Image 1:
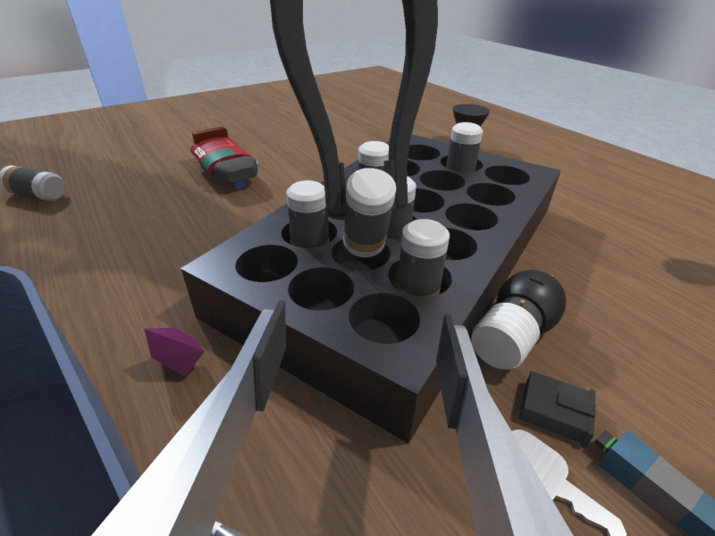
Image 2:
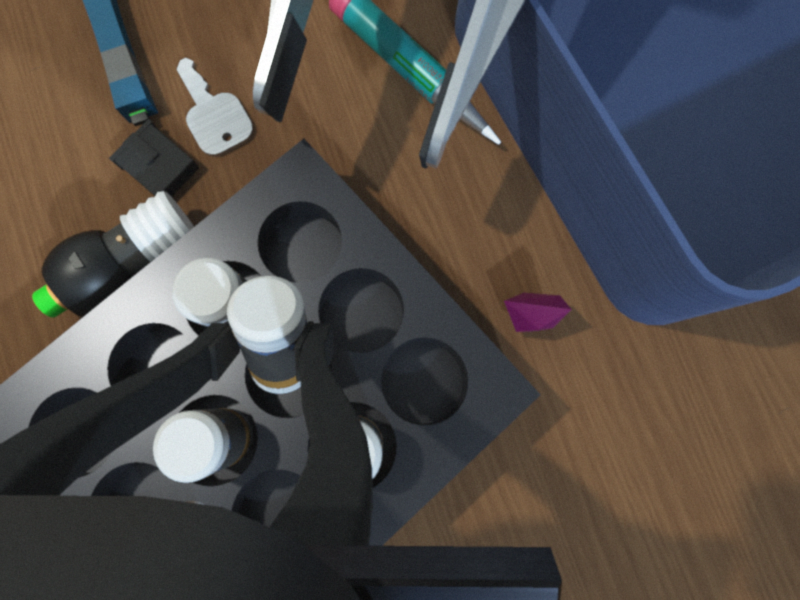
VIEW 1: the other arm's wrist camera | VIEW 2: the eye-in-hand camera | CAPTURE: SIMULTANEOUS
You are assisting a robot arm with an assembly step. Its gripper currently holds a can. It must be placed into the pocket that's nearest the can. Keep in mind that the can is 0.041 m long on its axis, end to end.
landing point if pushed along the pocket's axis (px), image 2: [286, 367]
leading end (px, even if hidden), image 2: [282, 366]
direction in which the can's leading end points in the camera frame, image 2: [-0.06, 0.50, 0.87]
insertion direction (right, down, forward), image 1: [-0.02, 0.79, 0.62]
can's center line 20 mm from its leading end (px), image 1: [367, 216]
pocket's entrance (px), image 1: [360, 252]
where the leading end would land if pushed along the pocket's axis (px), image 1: [363, 254]
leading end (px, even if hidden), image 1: [363, 242]
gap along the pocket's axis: 7.5 mm
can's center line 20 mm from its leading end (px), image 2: [274, 339]
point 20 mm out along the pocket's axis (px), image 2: [277, 371]
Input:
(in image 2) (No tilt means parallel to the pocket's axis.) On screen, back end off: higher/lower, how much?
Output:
Higher, 20.4°
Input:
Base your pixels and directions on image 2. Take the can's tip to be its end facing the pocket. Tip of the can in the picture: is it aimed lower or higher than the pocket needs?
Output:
lower
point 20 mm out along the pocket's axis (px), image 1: [361, 217]
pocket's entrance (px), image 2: [288, 373]
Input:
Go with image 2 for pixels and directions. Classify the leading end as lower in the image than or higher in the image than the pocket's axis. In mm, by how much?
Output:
2.1 mm higher
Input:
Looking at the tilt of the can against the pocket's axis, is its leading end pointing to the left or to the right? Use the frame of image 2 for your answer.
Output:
left
